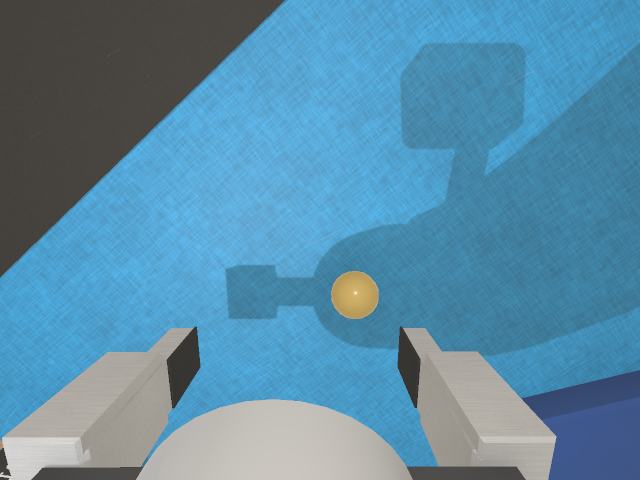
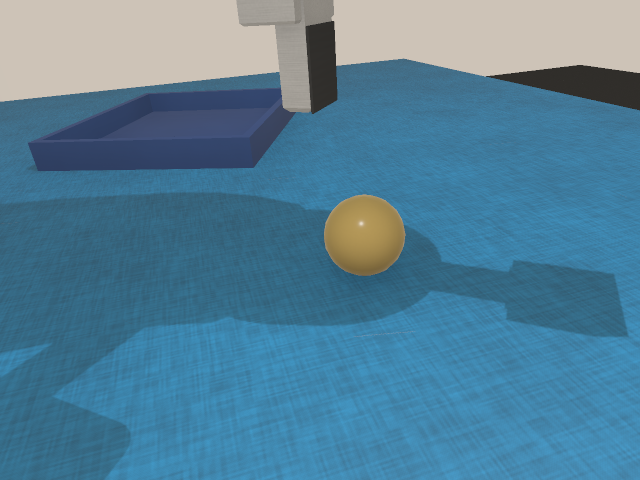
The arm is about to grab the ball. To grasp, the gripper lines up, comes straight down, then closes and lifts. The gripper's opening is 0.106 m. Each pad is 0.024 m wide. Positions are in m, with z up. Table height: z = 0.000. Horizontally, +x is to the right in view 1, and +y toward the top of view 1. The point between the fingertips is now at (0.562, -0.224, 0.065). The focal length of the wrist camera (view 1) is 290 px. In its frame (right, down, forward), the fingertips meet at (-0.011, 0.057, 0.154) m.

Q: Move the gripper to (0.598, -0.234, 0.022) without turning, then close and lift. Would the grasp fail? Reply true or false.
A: true

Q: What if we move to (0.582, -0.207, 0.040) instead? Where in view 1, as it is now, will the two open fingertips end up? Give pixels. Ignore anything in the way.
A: (246, 297) and (422, 297)

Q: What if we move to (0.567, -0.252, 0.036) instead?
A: (228, 360) and (392, 360)

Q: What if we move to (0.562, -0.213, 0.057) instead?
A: (203, 320) and (395, 320)

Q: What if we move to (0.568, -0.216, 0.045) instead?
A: (220, 315) and (399, 315)

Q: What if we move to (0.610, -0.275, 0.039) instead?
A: (295, 396) and (457, 395)

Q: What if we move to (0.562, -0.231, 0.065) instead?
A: (200, 358) and (397, 358)

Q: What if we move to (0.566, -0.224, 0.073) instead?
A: (199, 355) and (409, 355)

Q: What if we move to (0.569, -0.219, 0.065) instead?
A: (211, 337) and (412, 337)
